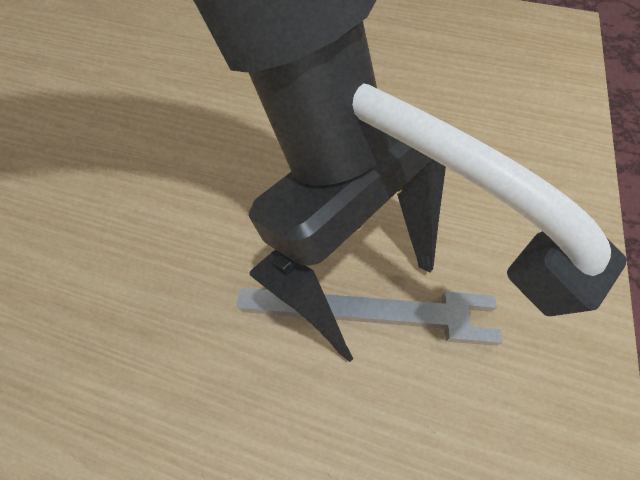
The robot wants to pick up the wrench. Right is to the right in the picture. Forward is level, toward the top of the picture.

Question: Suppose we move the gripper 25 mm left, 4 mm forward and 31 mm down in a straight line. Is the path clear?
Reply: No.
